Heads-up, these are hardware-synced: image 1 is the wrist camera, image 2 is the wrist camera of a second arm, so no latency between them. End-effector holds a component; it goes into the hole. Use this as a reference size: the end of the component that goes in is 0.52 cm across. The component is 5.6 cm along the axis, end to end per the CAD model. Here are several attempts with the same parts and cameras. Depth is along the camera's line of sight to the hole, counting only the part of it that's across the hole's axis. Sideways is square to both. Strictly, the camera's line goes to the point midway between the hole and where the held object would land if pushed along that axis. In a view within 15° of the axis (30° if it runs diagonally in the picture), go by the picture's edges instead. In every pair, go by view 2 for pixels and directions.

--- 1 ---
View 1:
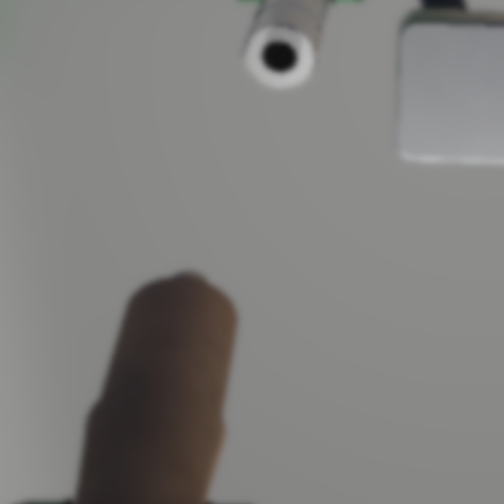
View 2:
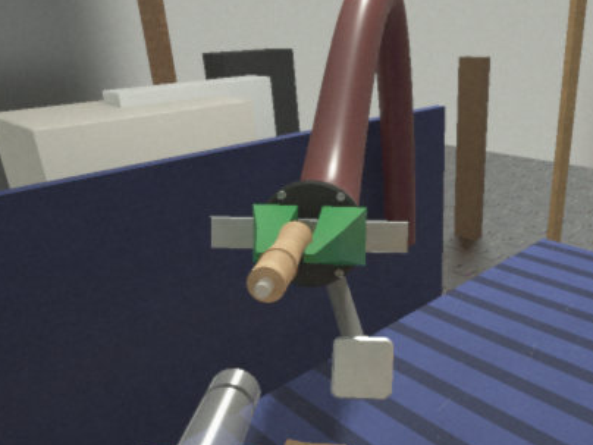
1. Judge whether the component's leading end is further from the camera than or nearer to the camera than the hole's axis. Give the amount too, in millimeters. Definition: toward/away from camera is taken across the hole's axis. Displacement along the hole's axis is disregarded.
Nearer, 1.9 mm
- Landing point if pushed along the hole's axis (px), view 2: (217, 374)
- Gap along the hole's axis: 51.2 mm

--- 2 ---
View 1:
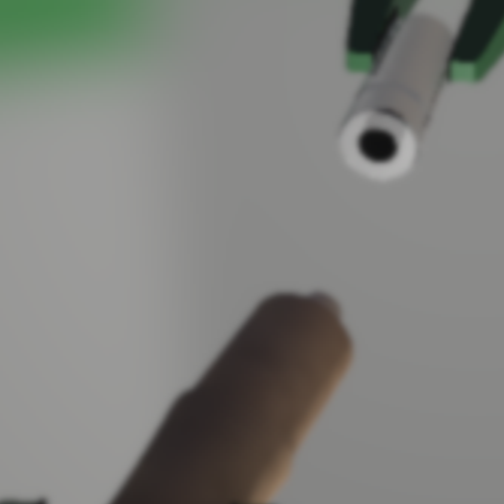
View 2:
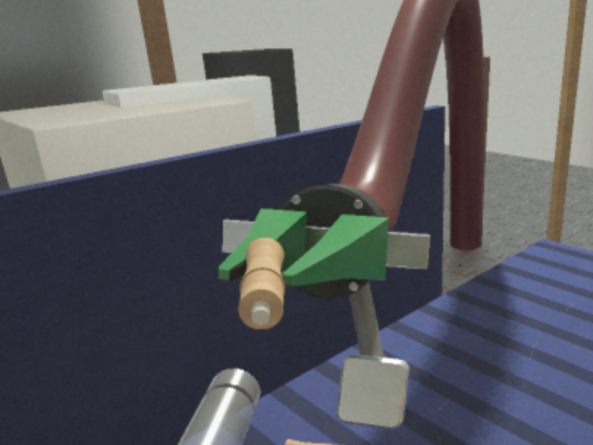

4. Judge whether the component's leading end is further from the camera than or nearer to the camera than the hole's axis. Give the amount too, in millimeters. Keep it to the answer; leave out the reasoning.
Nearer, 4.7 mm
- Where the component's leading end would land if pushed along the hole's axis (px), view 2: (234, 370)
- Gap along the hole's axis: 29.6 mm
